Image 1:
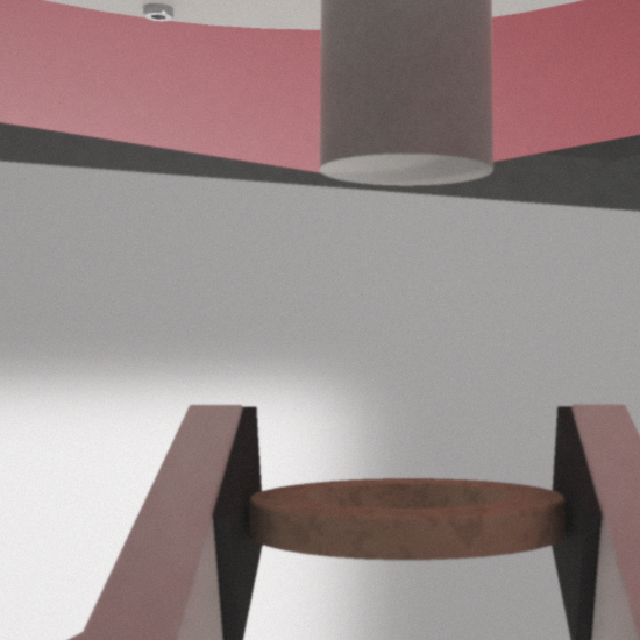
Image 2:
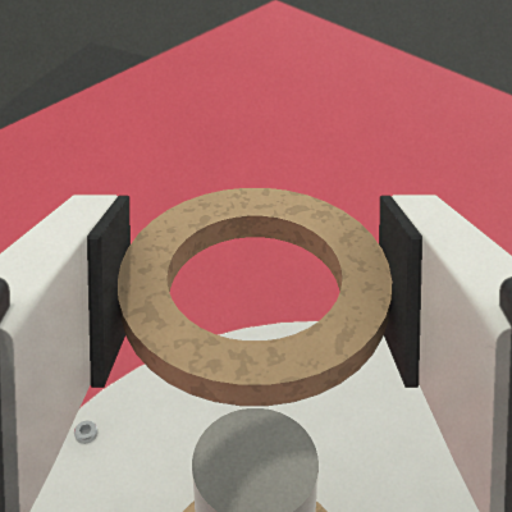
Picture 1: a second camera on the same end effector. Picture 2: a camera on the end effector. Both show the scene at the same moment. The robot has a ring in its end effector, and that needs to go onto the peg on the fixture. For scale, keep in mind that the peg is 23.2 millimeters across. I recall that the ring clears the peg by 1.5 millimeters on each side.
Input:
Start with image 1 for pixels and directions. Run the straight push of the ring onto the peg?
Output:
Yes. It's lined up and straight, so guide it straight on.
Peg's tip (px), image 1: [406, 170]
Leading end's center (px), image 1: [407, 494]
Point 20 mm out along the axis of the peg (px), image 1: [406, 320]
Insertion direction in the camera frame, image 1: [0.00, -1.00, 0.08]
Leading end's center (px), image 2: [254, 295]
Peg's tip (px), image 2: [255, 461]
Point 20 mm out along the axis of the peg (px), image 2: [255, 391]
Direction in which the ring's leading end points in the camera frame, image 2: [0.00, 0.83, 0.56]
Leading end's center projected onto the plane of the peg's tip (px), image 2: [254, 461]
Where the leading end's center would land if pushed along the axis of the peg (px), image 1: [407, 171]
